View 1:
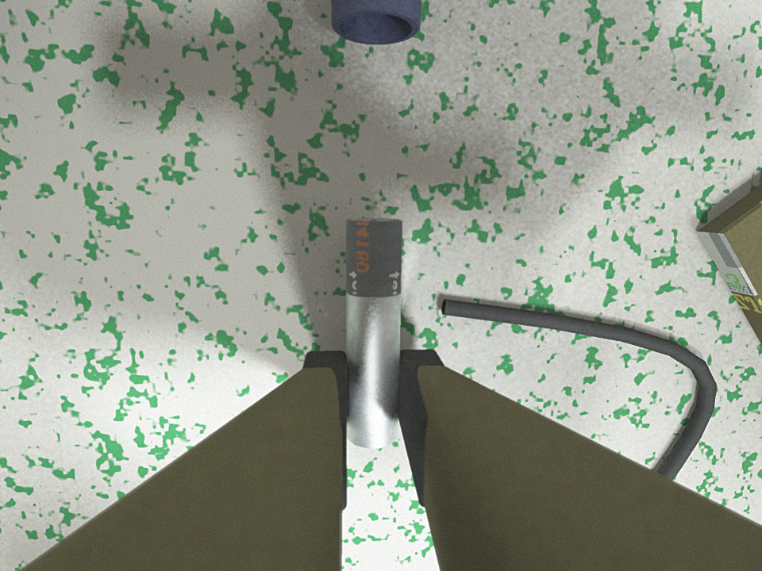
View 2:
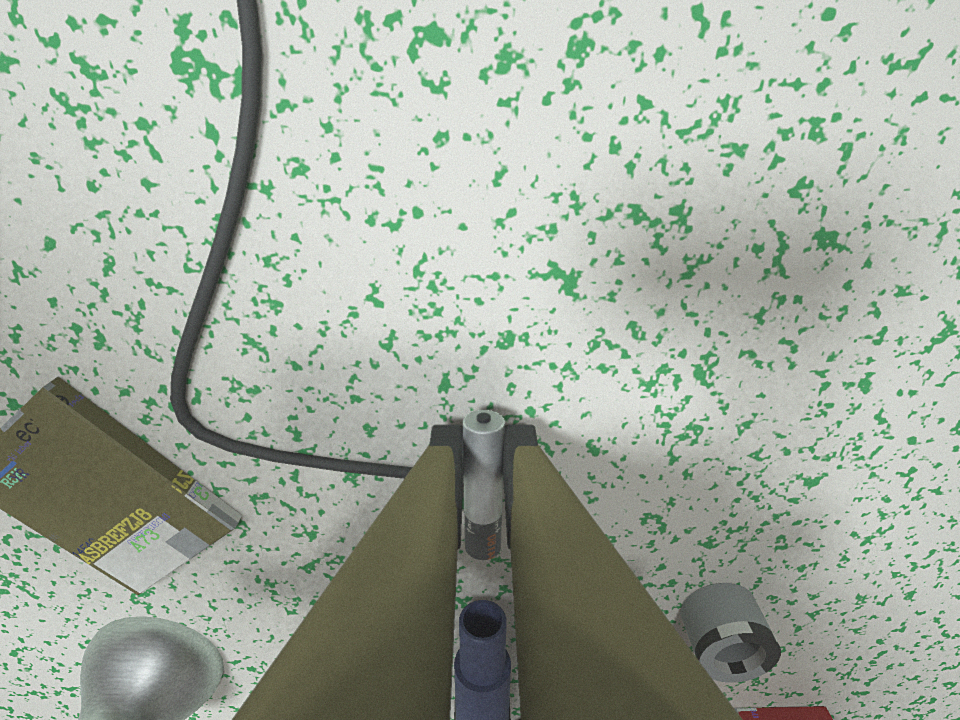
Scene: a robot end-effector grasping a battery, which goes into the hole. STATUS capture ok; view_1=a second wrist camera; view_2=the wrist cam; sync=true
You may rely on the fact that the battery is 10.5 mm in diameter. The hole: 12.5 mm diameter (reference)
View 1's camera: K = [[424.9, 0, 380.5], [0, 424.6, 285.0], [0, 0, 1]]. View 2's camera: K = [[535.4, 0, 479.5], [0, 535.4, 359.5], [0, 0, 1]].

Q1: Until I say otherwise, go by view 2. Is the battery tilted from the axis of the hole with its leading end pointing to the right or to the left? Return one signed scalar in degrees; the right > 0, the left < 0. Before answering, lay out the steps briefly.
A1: Leading end at [482, 546]
30 mm back along its center line: [483, 464]
If it were straight, that would be at [483, 464]
The difference has a component of 0.2 px to the right
At about 3.81 px/mm, that's 0.2 / 3.81 = 0.1 mm
Its back end leans asin(0.1 / 30) = 0° that way
So: 0
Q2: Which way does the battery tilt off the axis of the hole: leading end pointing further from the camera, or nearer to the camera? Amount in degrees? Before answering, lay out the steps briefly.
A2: If it were straight, the battery would be seen about 43° from end-on
It's seen about 43° from end-on
Its back end leans 43 - 43 = 0°
So: 0°
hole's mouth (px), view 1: [375, 29]
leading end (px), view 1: [374, 218]
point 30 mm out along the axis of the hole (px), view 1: [374, 206]
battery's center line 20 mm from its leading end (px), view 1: [373, 322]
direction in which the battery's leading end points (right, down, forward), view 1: [0.01, -0.98, -0.19]
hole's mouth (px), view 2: [482, 619]
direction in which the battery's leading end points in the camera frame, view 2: [0.00, 0.88, 0.47]
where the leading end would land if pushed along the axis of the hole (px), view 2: [482, 619]
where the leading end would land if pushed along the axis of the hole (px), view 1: [376, 29]
